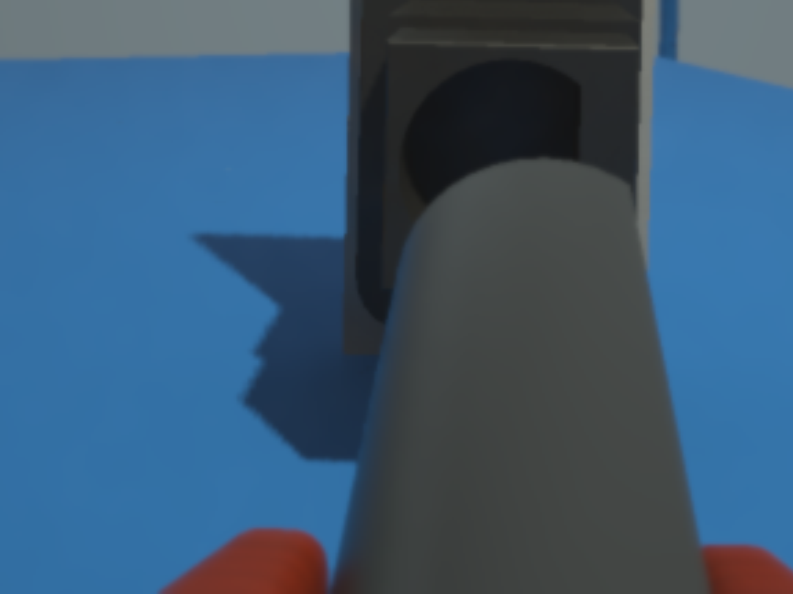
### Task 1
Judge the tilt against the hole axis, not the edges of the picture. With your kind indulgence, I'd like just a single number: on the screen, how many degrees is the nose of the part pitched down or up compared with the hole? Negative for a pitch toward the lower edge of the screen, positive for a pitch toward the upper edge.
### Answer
+14°
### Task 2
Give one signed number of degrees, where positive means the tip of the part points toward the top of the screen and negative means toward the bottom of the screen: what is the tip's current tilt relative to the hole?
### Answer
14
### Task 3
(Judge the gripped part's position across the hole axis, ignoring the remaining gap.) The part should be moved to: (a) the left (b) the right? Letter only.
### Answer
a
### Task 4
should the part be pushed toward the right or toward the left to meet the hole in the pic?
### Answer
toward the left
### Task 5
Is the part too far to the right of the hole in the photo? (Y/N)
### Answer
Y
